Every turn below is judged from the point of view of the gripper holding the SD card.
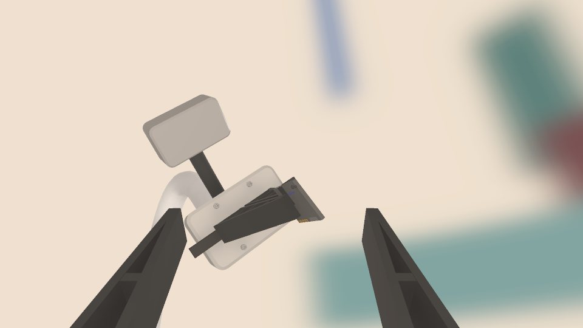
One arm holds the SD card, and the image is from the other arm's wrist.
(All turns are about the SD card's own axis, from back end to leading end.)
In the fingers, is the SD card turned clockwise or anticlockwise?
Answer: Clockwise
